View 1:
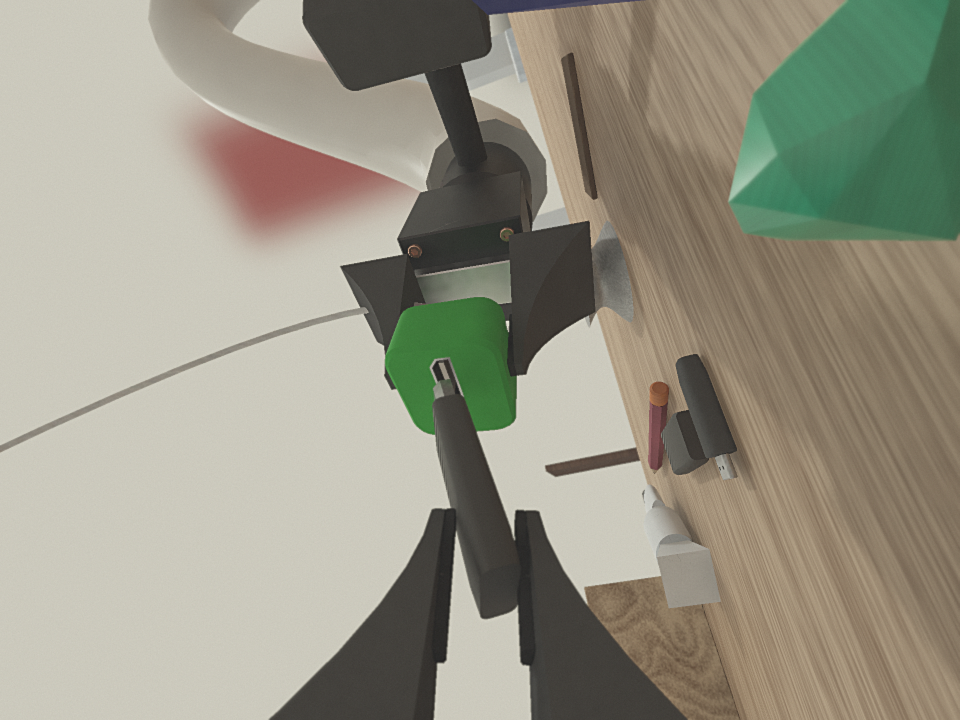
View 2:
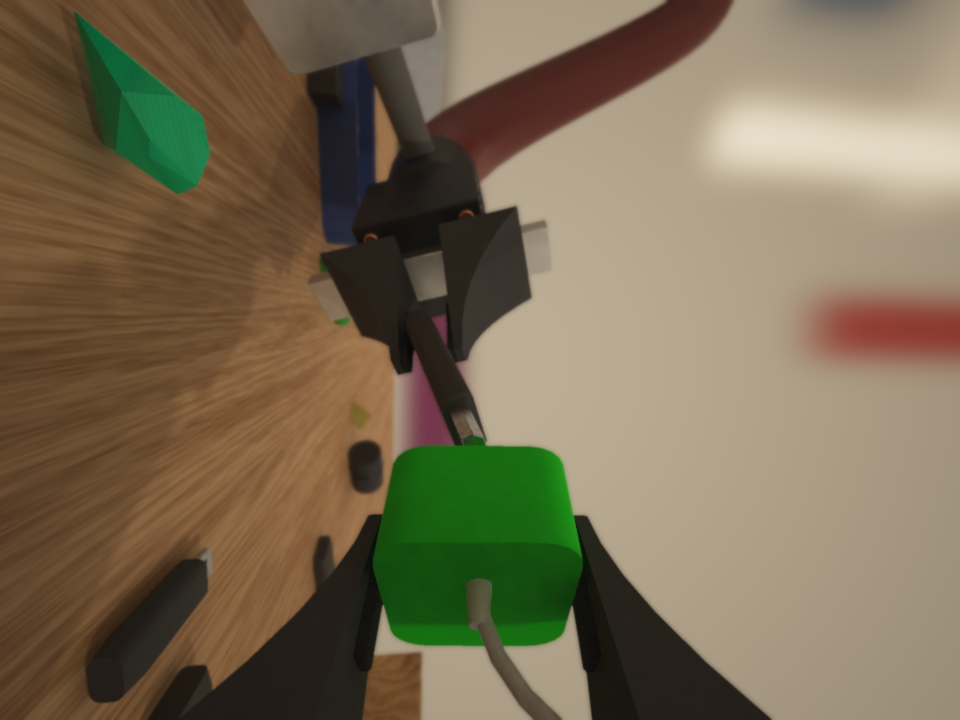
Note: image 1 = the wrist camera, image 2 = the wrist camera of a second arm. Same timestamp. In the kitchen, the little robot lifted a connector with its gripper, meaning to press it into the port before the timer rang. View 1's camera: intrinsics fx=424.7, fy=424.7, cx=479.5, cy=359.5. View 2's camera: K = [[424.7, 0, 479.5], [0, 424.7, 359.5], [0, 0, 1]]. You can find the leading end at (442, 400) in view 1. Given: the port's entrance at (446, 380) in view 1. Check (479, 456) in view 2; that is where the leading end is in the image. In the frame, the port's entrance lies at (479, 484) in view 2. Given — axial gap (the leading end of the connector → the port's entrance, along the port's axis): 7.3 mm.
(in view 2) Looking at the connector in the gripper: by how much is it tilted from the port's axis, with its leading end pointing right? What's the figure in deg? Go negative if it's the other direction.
20
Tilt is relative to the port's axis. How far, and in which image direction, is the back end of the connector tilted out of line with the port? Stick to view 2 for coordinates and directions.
20° to the left
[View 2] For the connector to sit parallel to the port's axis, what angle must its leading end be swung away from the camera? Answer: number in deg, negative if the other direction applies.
0
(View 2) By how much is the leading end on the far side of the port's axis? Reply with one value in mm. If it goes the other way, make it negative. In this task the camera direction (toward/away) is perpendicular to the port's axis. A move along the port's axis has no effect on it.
0.2
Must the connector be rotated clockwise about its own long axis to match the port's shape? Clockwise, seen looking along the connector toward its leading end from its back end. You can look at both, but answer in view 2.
No
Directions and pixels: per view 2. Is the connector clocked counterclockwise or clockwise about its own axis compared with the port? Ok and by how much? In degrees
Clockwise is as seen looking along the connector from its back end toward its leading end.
13 degrees clockwise
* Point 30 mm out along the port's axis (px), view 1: (427, 475)
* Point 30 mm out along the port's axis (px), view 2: (479, 386)
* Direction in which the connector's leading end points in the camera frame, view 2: [0.34, 0.56, -0.75]
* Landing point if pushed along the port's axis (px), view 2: (479, 484)
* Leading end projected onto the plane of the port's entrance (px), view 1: (446, 380)
